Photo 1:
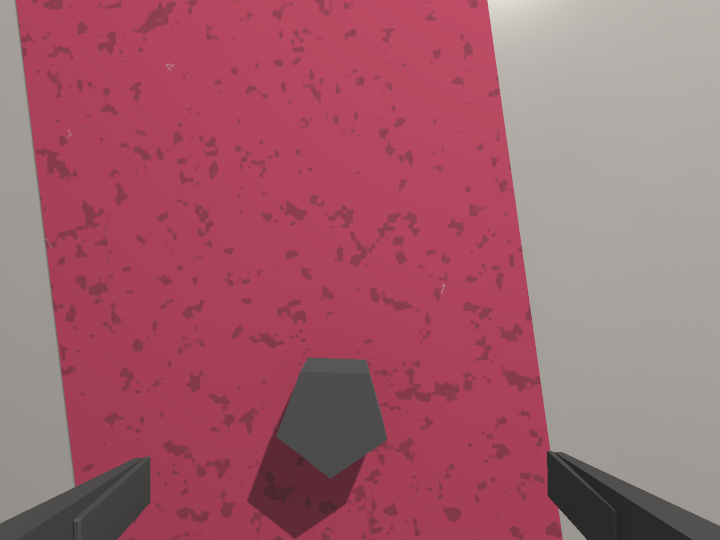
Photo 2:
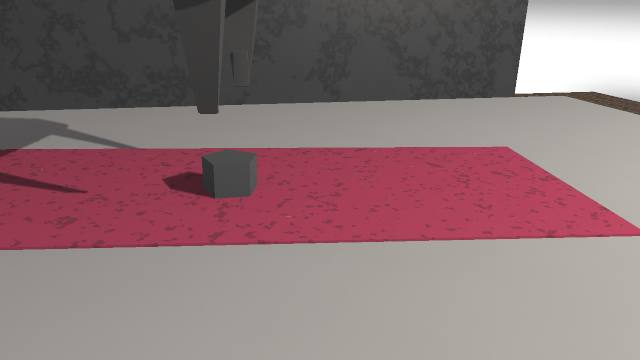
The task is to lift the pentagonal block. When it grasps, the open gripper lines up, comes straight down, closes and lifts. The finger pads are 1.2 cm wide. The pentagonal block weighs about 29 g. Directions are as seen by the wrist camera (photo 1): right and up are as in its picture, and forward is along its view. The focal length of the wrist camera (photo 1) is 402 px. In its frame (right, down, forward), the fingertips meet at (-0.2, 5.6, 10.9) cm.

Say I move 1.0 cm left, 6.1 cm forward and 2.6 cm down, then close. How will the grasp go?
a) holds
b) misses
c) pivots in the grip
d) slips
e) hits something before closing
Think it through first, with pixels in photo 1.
Open fingertips: (203, 465) and (457, 462)
Their height above the table: 1.3 cm
Way in: clear.
The fingers overlap it by 1.4 cm from their tips.
They meet a corner or a slope.
That's too steep for friction to hold.
Answer: d

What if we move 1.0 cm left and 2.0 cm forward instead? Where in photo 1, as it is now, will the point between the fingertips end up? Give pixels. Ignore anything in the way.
(321, 443)

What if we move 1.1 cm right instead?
(390, 476)

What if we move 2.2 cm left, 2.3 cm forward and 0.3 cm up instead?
(284, 432)

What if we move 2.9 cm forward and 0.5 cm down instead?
(353, 448)

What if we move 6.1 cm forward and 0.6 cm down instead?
(354, 415)

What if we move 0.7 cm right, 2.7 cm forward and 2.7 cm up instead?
(373, 353)

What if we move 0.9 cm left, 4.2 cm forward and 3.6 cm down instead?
(329, 516)
